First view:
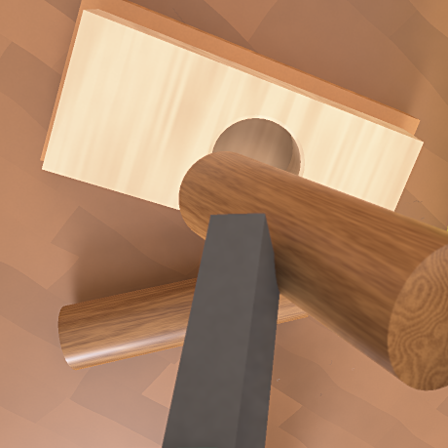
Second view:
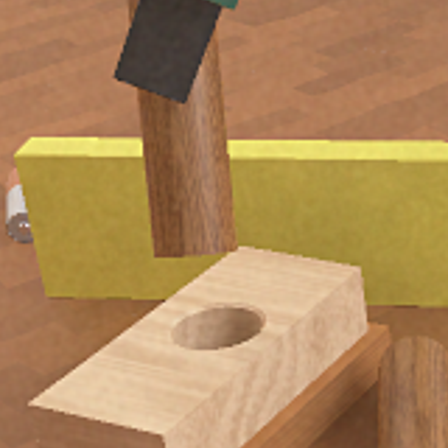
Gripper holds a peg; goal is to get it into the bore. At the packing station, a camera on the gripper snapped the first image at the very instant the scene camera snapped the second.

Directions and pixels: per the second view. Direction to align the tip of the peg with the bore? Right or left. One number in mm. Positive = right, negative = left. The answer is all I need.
2.4
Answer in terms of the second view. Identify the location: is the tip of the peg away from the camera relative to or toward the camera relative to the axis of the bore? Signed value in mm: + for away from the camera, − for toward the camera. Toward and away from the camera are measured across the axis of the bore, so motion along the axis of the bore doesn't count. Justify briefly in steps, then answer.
The second view: tip at (196, 253), bore at (216, 325)
The first view: tip at (223, 196), bore at (257, 163)
Let g be the gap along the axis, d the offset away from the second view's camera, and s the offset to the right in the second view
s ≈ -2.4 mm
In the second view it looks 22.9 mm out along the axis: 0.88 g + 0.47 d = 22.9
In the first view it looks -11.3 mm across the axis (right is positive): 1.0 d + 0.09 s = -11.3
Solving: g = 31.9 mm, d = -11.1 mm
Final answer: -11.1
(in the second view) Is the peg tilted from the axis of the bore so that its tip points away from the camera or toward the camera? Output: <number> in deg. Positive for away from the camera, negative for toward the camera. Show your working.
If it were straight, the peg would be seen about 65° from end-on
It's seen about 86° from end-on
Its tail end leans 86 - 65 = 21° away from the camera, so its tip points toward the camera
Final answer: -21
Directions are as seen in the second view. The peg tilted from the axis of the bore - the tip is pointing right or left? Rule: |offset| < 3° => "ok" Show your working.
Tip at (196, 253)
30 mm back along its center line: (186, 154)
If it were straight, that would be at (180, 163)
The difference has a component of 7.3 px right
At about 3.41 px/mm, that's 7.3 / 3.41 = 2.1 mm
Its tail end leans asin(2.1 / 30) = 4° that way, so its tip points left
Final answer: Left
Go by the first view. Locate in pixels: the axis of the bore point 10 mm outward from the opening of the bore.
(259, 171)
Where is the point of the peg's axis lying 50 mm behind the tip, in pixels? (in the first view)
(316, 246)
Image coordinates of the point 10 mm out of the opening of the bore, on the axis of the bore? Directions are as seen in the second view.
(212, 298)
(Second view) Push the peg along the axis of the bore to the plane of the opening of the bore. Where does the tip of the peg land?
(212, 343)
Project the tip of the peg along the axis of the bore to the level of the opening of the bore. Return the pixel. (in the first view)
(221, 167)
